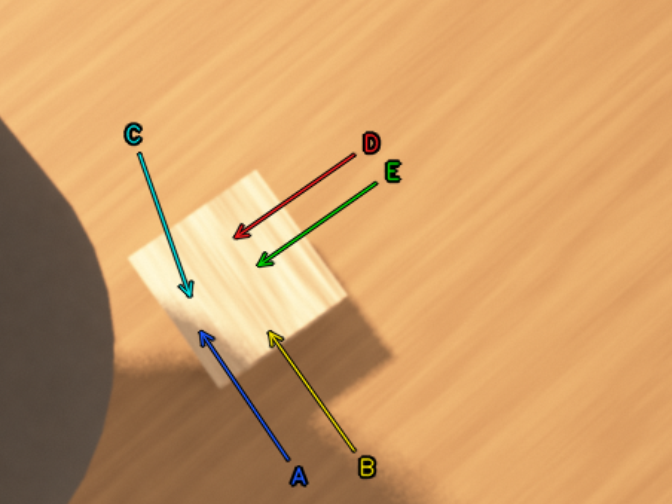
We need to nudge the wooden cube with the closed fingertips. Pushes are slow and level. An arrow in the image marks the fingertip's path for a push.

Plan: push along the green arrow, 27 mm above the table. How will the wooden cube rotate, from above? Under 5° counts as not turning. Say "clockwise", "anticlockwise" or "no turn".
no turn
